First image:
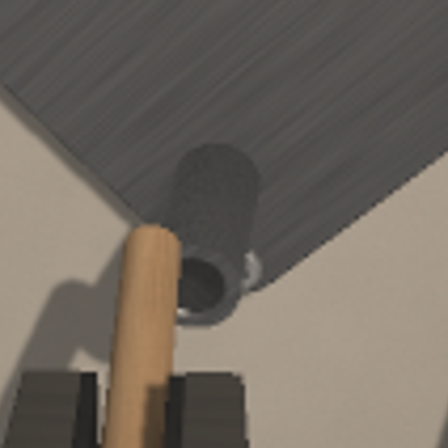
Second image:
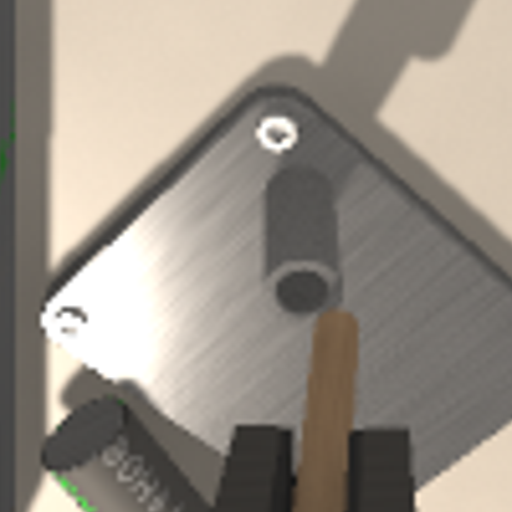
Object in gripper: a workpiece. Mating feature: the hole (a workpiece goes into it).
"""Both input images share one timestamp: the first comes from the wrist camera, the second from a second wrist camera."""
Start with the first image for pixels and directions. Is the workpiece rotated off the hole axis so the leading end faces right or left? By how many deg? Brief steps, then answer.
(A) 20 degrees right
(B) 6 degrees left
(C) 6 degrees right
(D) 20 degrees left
Leading end at [151, 245]
30 mm back along its center line: [137, 406]
If it were straight, that would be at [111, 392]
The difference has a component of 29.1 px right
At about 9.83 px/mm, that's 29.1 / 9.83 = 3.0 mm
Its tail end leans asin(3.0 / 30) = 6° that way, so its leading end points left
Answer: B

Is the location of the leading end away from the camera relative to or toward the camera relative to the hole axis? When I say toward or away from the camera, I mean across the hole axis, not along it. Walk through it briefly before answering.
The first image: leading end at [151, 245], hole at [193, 287]
The second image: leading end at [337, 325], hole at [303, 293]
Let g be the gap along the axis, d the offset away from the first image's camera, and s the offset to the right in the first image
s ≈ -5.9 mm
In the first image it looks -3.7 mm out along the axis: 0.53 g + 0.85 d + 0.02 s = -3.7
In the second image it looks 4.8 mm out along the axis: 0.57 g - 0.8 d - 0.17 s = 4.8
Solving: g = 0.4 mm, d = -4.5 mm
Answer: toward

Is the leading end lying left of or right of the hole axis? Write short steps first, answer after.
Leading end at [151, 245], hole at [193, 287]
Gap along the axis ≈ 0.4 mm
Pushed straight in, it lands at [152, 244]
Its miss has a component of 50.0 px left
Scale that way ≈ 8.46 px/mm
Offset = 50.0 / 8.46 = 5.9 mm
Answer: left
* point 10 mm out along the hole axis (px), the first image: [182, 333]
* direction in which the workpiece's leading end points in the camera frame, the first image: [0.02, -0.57, 0.82]
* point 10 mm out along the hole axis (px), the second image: [304, 335]
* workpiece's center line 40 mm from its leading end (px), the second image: [321, 505]
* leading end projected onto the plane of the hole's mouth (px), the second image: [337, 323]

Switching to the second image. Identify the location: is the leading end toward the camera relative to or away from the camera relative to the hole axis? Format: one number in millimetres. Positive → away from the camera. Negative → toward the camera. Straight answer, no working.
5.7

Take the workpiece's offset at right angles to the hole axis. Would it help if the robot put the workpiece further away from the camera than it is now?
No

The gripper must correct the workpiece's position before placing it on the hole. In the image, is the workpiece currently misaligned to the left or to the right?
To the right

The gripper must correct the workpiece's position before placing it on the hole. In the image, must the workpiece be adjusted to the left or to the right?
To the left
